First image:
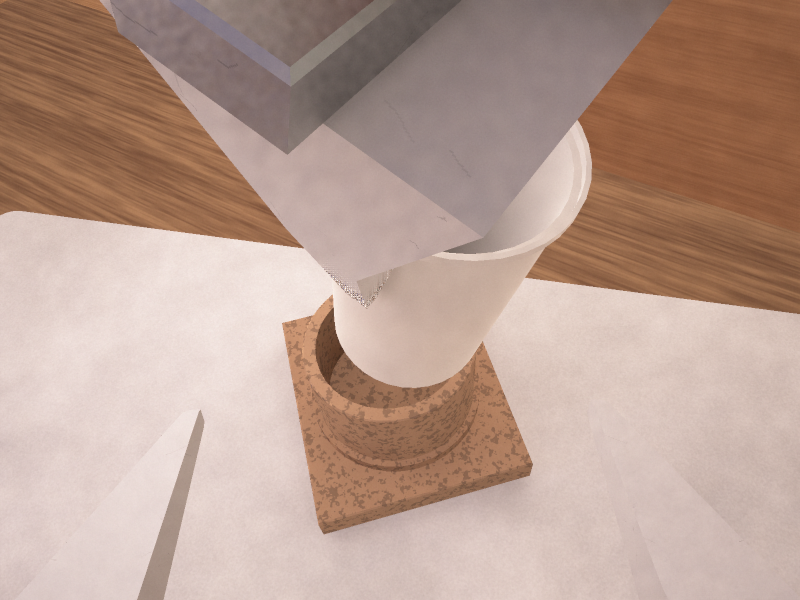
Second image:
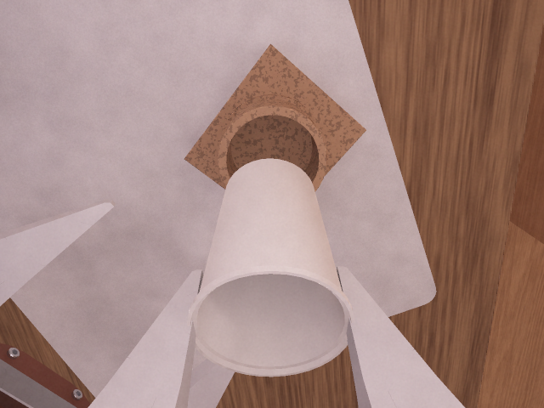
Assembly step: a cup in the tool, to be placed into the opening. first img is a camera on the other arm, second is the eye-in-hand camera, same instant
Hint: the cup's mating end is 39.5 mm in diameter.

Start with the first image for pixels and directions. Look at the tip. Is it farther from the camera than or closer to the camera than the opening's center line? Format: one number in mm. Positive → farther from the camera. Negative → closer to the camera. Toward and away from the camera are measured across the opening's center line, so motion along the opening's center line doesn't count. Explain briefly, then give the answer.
The first image: tip at (408, 318), opening at (388, 341)
The second image: tip at (269, 198), opening at (272, 162)
Let g be the gap along the axis, d the offset away from the first image's camera, and s the offset to the right in the first image
s ≈ 6.4 mm
In the first image it looks 5.4 mm out along the axis: 0.54 g + 0.84 d - 0.03 s = 5.4
In the second image it looks 15.7 mm out along the axis: 0.27 g - 0.59 d + 0.76 s = 15.7
Solving: g = 22.7 mm, d = -8.0 mm
Final answer: -8.0

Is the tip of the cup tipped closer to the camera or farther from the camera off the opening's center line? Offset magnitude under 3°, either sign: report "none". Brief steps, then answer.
Tip at (408, 318)
20 mm back along its center line: (418, 280)
If it were straight, that would be at (403, 271)
The difference has a component of 10.0 px closer to the camera
At about 3.26 px/mm, that's 10.0 / 3.26 = 3.1 mm
Its rear end leans asin(3.1 / 20) = 9° that way, so its tip points farther from the camera
Final answer: Farther

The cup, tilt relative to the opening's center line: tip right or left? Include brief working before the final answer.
Tip at (408, 318)
20 mm back along its center line: (418, 280)
If it were straight, that would be at (403, 271)
The difference has a component of 13.2 px right
At about 4.15 px/mm, that's 13.2 / 4.15 = 3.2 mm
Its rear end leans asin(3.2 / 20) = 9° that way, so its tip points left
Final answer: Left

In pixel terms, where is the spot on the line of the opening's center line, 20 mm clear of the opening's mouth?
(382, 303)

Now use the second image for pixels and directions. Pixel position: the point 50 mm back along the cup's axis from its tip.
(270, 283)

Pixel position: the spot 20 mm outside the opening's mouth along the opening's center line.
(273, 174)

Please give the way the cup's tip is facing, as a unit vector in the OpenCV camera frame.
[-0.01, -0.58, 0.82]

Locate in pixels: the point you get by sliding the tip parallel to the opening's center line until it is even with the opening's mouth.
(269, 182)

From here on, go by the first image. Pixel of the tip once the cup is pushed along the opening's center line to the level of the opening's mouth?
(412, 361)
